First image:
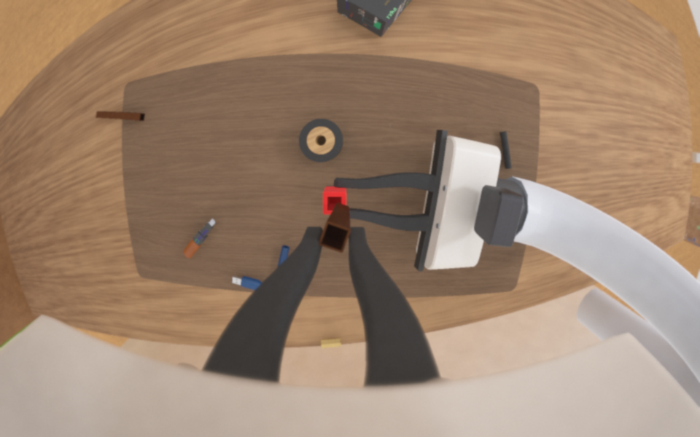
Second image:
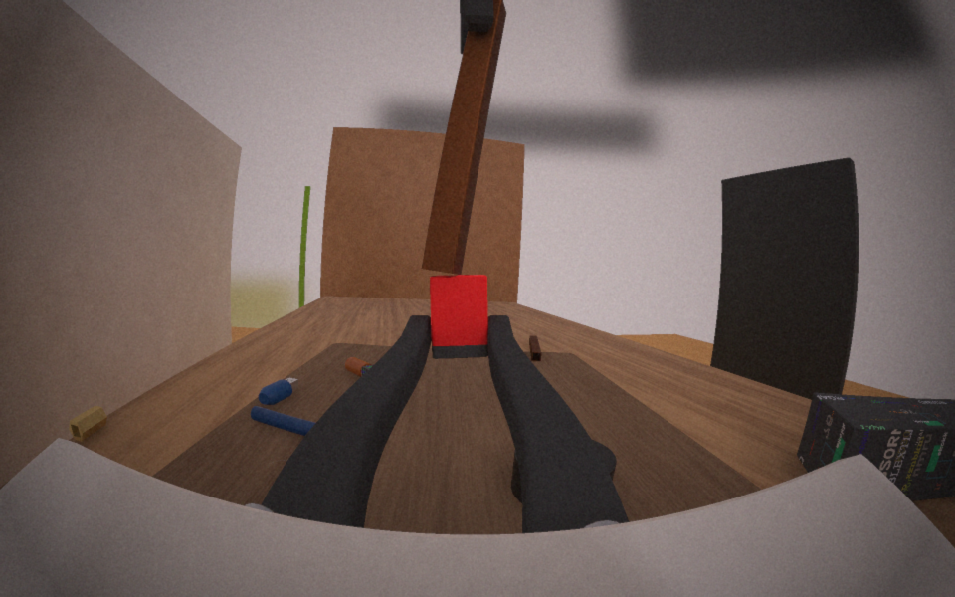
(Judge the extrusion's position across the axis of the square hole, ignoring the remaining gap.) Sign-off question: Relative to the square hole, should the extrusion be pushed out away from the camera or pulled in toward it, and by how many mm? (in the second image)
Out away from the camera, 5.1 mm

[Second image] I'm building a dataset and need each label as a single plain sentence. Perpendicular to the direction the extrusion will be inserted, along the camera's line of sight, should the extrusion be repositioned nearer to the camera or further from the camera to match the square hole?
It should be repositioned further from the camera.

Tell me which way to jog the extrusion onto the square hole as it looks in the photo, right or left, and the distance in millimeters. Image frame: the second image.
Right, 4.9 millimeters

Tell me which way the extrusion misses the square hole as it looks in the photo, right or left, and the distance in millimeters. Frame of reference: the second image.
Left, 4.9 millimeters

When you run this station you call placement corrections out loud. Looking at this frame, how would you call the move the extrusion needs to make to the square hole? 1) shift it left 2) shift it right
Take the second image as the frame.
2

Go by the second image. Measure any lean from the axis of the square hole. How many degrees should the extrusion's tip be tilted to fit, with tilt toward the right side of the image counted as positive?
10.5°

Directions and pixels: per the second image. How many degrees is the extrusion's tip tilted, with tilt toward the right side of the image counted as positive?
-10.5°
